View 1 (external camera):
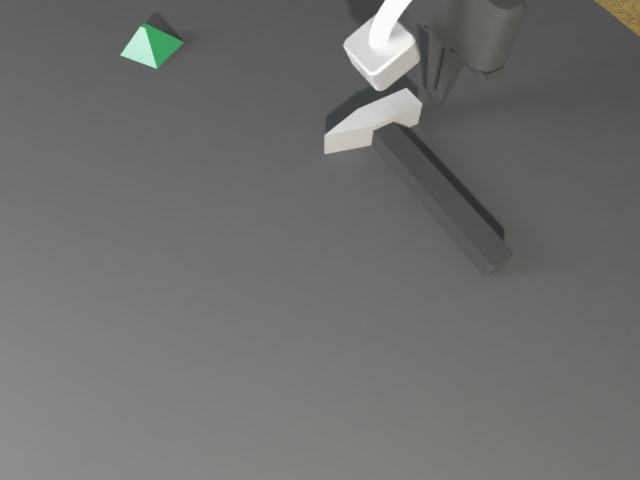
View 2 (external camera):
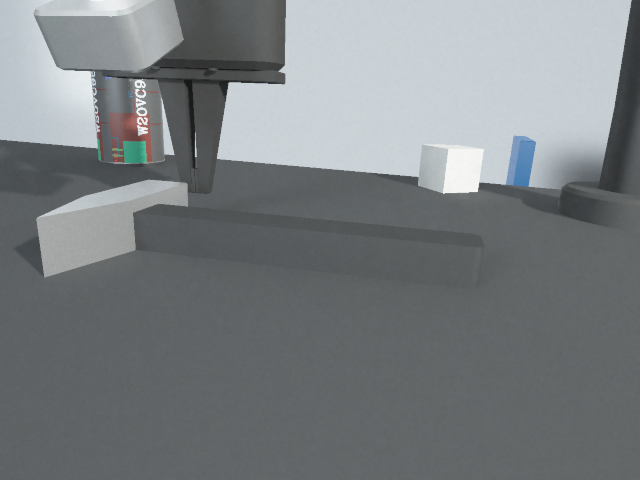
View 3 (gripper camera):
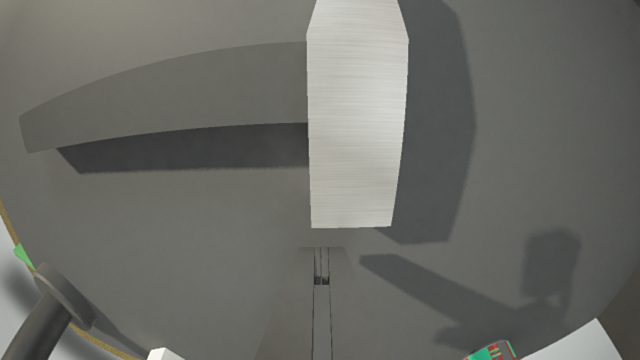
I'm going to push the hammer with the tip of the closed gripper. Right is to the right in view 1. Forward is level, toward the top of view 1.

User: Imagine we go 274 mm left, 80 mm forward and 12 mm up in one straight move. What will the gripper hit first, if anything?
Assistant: The hammer
